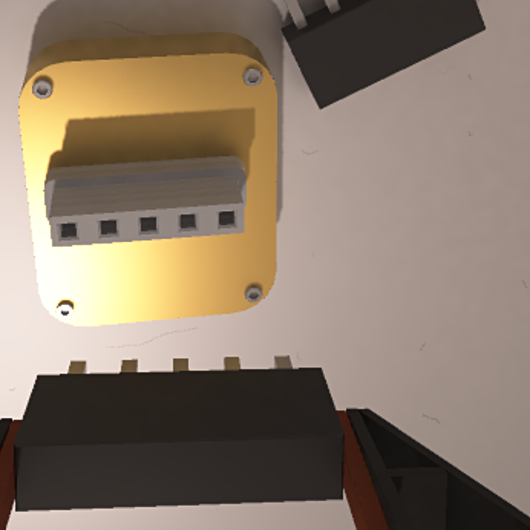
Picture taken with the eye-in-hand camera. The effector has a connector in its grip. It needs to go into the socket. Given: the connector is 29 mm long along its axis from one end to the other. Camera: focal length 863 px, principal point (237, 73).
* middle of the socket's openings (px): (148, 225)
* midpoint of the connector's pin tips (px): (180, 365)
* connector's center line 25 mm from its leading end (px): (181, 454)
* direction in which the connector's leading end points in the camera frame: [-0.07, -0.13, 0.99]
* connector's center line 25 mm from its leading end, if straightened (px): (193, 495)
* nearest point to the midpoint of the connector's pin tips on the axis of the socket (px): (156, 365)
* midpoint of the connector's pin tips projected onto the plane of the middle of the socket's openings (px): (167, 225)
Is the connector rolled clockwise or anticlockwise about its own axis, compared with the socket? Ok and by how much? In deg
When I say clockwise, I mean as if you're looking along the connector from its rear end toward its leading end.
clockwise, 2°
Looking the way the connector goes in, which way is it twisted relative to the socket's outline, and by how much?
Clockwise, 2°
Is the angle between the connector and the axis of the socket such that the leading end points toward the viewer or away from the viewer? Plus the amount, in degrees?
away, 15°
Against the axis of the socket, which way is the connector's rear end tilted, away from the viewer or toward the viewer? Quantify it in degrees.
toward, 15°
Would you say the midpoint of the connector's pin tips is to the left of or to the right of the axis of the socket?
right
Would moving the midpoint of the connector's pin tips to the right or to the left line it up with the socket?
left
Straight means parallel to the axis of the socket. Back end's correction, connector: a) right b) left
a
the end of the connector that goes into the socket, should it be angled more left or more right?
left
